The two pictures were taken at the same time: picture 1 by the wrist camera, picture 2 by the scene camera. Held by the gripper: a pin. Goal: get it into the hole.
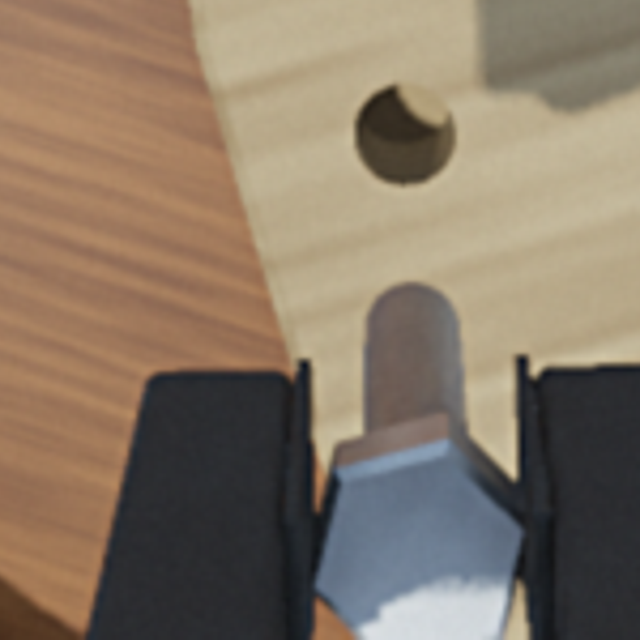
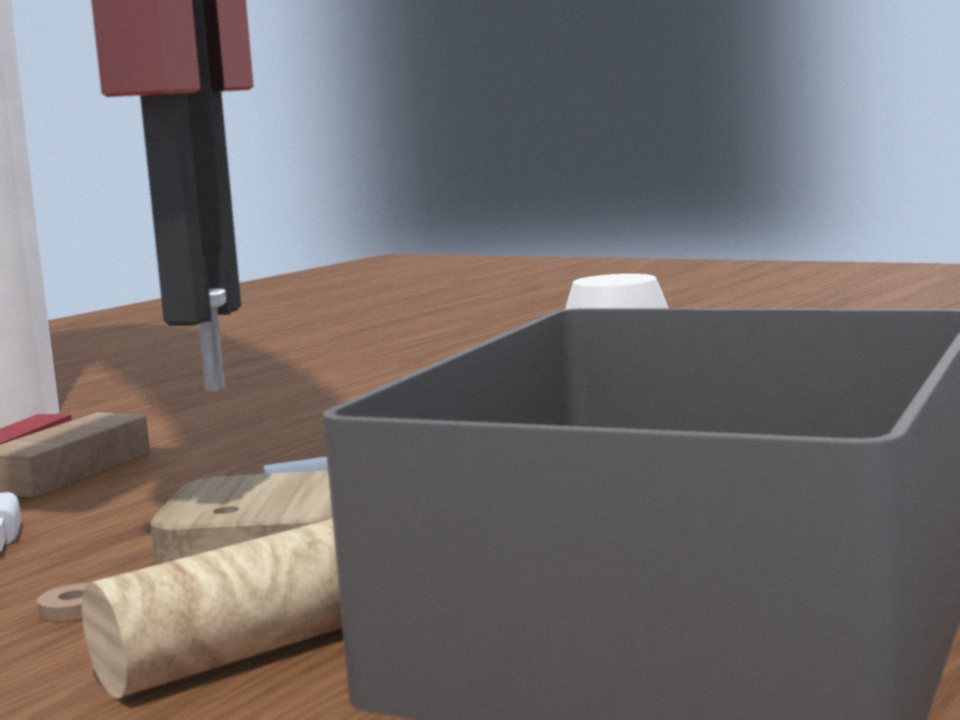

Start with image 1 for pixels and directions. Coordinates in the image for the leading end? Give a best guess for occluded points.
(412, 327)
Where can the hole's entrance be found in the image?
(404, 134)
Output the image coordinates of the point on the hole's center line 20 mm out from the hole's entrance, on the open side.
(408, 223)
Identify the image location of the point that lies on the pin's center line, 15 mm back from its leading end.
(415, 434)
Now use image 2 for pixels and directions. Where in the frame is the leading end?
(215, 389)
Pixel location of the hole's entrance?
(225, 510)
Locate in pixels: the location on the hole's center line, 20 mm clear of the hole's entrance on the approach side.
(218, 445)
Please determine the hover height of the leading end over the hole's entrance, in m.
0.0369
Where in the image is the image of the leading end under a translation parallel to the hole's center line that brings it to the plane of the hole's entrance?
(228, 510)
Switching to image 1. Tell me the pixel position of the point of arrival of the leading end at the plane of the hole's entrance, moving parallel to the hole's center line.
(405, 144)
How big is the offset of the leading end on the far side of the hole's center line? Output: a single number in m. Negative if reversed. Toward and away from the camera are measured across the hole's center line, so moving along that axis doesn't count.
0.0007
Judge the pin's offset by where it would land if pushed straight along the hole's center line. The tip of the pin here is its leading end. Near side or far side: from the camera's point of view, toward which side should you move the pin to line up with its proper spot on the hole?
Near side
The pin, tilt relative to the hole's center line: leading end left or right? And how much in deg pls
0°
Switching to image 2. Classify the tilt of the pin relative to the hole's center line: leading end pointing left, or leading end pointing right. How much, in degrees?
1° left
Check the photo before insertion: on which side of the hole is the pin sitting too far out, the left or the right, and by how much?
The right, 0.6 mm
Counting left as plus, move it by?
0.6 mm
